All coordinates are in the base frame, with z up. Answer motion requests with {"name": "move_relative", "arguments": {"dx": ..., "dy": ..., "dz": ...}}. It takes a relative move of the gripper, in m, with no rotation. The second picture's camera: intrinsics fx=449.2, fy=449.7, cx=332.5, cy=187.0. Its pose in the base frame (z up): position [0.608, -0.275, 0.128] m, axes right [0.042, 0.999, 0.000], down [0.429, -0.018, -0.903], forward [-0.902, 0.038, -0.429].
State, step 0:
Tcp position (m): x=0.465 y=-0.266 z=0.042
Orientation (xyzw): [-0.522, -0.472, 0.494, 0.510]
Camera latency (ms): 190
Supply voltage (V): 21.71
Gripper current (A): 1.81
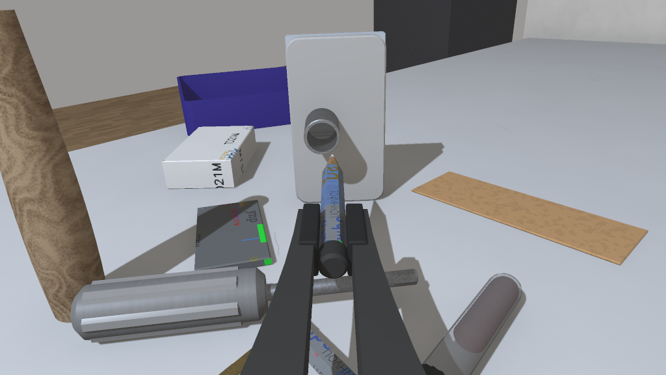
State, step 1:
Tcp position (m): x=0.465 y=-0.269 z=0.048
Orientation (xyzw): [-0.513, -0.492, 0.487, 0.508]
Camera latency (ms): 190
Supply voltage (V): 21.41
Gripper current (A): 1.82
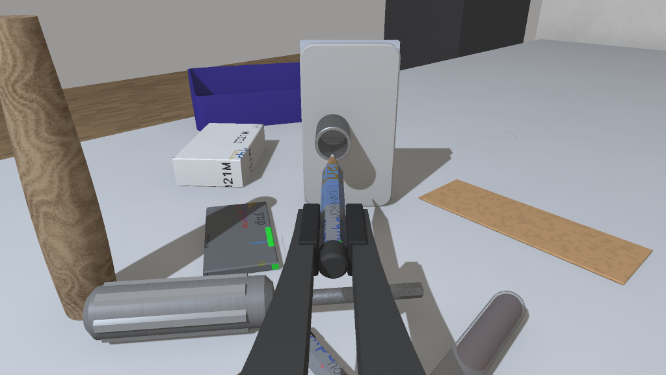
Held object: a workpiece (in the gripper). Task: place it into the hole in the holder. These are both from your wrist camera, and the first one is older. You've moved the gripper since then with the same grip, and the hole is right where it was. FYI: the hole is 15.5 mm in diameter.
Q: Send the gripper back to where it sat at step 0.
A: {"name": "move_relative", "arguments": {"dx": 0.000, "dy": 0.003, "dz": -0.006}}
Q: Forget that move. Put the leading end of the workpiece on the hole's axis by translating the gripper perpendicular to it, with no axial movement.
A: {"name": "move_relative", "arguments": {"dx": 0.000, "dy": 0.000, "dz": 0.001}}
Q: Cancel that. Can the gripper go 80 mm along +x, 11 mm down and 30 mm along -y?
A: {"name": "move_relative", "arguments": {"dx": 0.080, "dy": -0.030, "dz": -0.011}}
